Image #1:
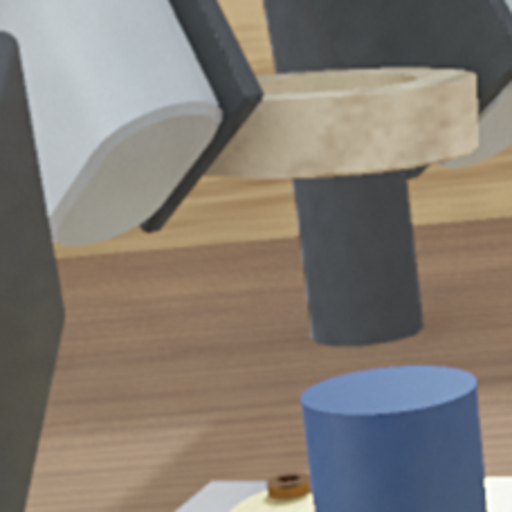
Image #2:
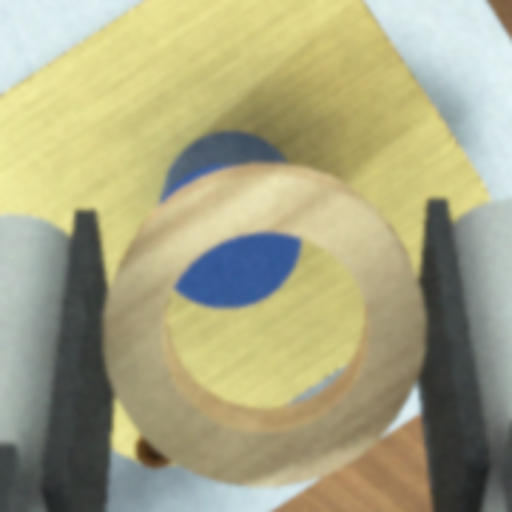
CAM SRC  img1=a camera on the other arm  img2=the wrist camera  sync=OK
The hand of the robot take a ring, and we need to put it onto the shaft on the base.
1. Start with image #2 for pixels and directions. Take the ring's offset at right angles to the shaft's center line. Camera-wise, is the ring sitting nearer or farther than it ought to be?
farther

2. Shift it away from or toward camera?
Toward

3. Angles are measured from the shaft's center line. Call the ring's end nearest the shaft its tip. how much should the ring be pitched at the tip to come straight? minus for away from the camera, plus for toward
+3°

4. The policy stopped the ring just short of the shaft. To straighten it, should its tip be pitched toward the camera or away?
Its tip should be pitched toward the camera.

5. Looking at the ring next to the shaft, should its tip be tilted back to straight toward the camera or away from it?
Its tip should be tilted back toward the camera.

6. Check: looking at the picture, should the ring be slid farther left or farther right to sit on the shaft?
Farther left
